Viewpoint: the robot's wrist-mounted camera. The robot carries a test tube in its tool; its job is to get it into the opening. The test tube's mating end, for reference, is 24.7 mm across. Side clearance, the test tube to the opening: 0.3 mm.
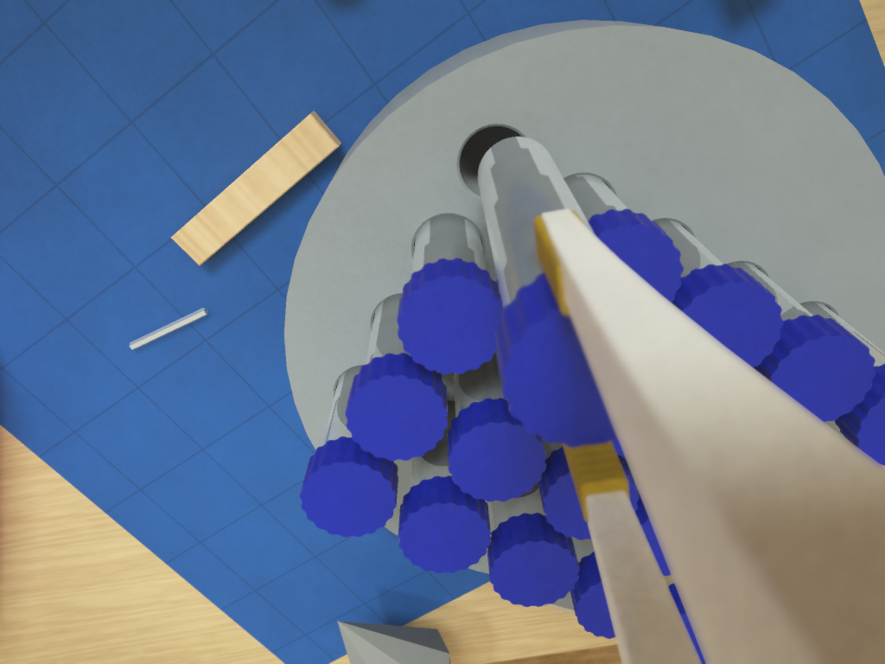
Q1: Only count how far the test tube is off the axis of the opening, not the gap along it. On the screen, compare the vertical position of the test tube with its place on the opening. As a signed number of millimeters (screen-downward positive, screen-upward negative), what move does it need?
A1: +1 mm
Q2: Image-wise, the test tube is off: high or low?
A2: High
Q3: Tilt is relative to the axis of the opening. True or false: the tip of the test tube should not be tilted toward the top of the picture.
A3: True
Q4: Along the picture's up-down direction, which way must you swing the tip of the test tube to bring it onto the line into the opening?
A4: Downward
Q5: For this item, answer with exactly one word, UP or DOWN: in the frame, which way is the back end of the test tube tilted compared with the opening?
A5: DOWN
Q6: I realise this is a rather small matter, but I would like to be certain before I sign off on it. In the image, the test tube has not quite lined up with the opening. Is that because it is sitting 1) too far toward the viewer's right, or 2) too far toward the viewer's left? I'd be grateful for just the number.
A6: 1
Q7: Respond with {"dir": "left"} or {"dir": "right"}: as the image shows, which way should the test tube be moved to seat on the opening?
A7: {"dir": "left"}
